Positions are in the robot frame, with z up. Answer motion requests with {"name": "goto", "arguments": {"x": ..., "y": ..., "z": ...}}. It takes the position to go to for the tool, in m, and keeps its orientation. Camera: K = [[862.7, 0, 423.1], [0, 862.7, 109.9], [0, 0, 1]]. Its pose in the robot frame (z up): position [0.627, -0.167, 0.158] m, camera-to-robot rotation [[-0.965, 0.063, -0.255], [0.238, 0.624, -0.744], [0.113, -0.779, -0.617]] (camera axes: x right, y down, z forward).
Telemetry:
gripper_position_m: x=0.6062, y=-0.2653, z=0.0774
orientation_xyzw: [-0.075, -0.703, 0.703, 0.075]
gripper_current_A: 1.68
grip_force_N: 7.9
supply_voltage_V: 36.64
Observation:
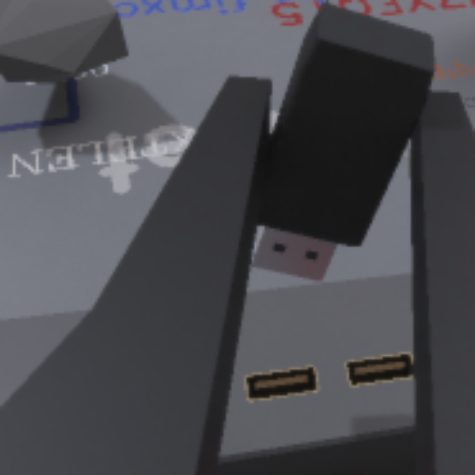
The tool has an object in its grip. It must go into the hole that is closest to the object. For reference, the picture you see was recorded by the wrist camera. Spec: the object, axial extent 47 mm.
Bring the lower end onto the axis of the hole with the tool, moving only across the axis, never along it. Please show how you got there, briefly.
Now at x=0.6062, y=-0.2653, z=0.0774
Move by x=0.0008, y=0.0019, z=0.0000
x: 0.6062 + 0.0008 = 0.6070
y: -0.2653 + 0.0019 = -0.2634
z: 0.0774 + 0.0000 = 0.0774
=> {"name": "goto", "arguments": {"x": 0.6070, "y": -0.2634, "z": 0.0774}}
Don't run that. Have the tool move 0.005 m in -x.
{"name": "goto", "arguments": {"x": 0.6012, "y": -0.2653, "z": 0.0774}}
